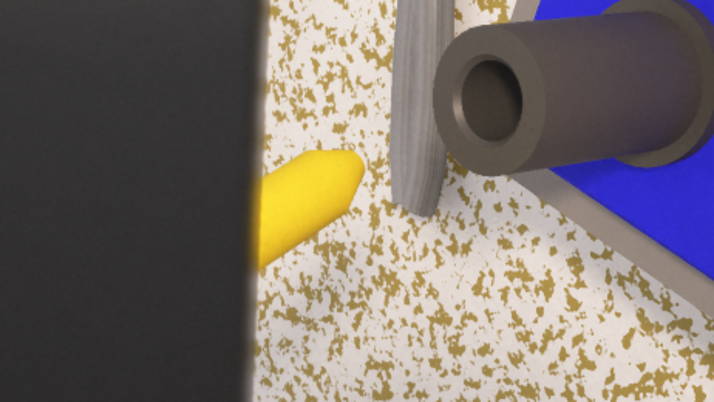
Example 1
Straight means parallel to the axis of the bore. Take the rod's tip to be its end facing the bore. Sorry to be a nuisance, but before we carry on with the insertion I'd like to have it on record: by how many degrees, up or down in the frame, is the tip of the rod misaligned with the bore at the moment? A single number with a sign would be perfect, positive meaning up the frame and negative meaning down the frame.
+20.3°

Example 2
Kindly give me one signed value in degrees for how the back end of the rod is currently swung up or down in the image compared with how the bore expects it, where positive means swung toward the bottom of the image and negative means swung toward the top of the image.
+20.3°

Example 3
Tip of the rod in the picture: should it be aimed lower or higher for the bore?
lower

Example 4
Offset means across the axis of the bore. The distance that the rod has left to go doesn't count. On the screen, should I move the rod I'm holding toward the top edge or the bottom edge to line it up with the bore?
top

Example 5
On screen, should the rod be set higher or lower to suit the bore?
higher

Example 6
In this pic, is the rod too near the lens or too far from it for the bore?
Too far

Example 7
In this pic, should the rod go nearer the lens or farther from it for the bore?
Nearer

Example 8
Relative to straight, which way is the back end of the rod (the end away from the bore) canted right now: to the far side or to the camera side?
Far side
